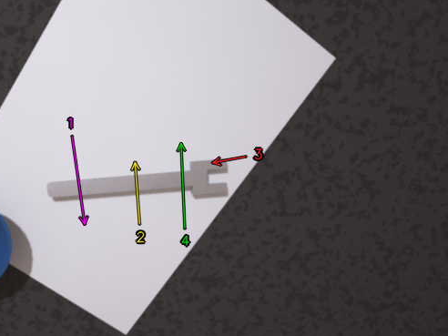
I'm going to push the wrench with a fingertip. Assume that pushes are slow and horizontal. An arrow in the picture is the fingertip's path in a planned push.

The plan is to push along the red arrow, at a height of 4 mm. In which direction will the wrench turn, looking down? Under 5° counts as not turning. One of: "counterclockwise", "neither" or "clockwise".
neither
